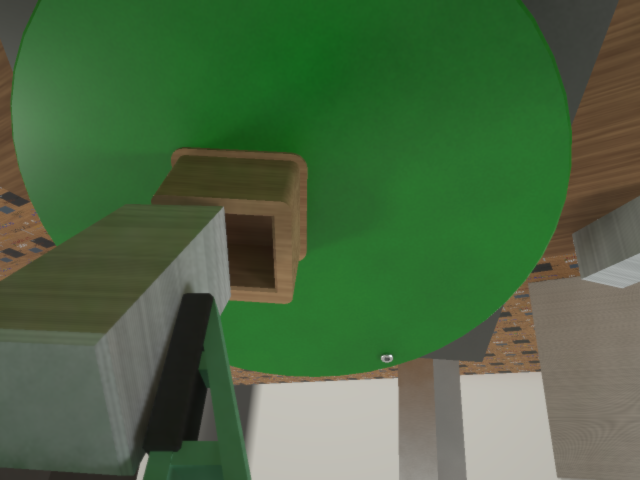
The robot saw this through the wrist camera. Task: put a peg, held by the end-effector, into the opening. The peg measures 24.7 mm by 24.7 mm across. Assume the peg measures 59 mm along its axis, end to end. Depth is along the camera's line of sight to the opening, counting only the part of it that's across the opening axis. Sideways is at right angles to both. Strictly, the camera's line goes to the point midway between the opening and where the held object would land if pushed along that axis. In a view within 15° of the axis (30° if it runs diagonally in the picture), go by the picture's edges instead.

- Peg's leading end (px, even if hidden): (181, 249)
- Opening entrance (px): (226, 253)
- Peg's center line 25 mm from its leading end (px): (138, 295)
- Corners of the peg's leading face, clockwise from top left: (133, 207), (220, 209), (227, 289), (145, 286)
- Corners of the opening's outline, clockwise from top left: (172, 212), (271, 218), (274, 290), (187, 285)
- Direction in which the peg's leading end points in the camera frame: [0.08, -0.36, 0.93]
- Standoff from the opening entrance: 3.3 mm
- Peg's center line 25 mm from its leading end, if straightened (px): (146, 322)
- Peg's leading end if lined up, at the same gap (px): (223, 261)
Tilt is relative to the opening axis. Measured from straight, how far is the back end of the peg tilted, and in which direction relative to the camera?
14.3°, toward the camera
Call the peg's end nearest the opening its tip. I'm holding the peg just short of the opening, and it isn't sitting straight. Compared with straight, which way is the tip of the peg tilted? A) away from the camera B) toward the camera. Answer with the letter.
A
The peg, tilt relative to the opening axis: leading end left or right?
Right
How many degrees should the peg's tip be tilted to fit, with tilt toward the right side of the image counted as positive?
-7.5°
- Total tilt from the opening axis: 16.1°
